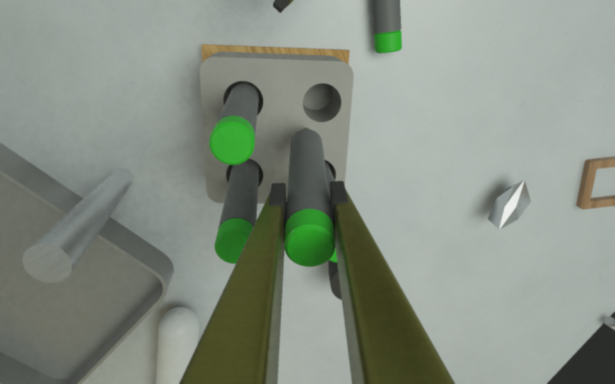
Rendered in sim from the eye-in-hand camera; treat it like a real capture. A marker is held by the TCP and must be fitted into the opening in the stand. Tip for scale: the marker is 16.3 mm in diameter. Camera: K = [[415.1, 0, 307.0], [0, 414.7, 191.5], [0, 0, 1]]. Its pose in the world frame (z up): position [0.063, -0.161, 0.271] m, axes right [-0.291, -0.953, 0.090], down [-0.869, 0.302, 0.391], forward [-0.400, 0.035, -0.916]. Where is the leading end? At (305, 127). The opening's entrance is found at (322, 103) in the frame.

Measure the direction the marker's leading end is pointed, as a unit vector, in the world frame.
[0.05, -0.09, -0.99]
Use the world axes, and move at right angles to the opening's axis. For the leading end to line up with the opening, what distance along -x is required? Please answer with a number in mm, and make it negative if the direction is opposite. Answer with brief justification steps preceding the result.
Move right ≈ 9.2 mm, along [-0.29, -0.96, 0.00]
Move toward the bottom of the picture ≈ -13.6 mm, along [-0.96, 0.29, 0.00]
x: 9.2 × -0.29 + -13.6 × -0.96 = 10.4 mm
Answer: -10.4
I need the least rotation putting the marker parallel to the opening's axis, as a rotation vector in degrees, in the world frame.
[5, 3, 0]
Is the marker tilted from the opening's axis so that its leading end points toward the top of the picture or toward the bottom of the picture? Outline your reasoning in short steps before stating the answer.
Leading end at (305, 127)
50 mm back along its center line: (307, 163)
If it were straight, that would be at (315, 155)
The difference has a component of 8.1 px toward the bottom of the picture
At about 2.08 px/mm, that's 8.1 / 2.08 = 3.9 mm
Its tail end leans asin(3.9 / 50) = 4° that way, so its leading end points toward the top of the picture
Answer: Up
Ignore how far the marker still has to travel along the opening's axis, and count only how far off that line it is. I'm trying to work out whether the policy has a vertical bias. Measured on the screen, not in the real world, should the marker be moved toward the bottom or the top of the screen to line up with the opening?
Top
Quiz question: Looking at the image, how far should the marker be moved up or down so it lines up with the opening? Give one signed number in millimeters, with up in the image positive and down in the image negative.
+13.6 mm
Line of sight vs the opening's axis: 13°
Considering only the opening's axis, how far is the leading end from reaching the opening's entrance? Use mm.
Can't tell exactly when looking along the axis: roughly 0 to 22 mm. A look from the side would settle it.
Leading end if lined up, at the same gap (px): (322, 103)
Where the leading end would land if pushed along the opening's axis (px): (305, 127)
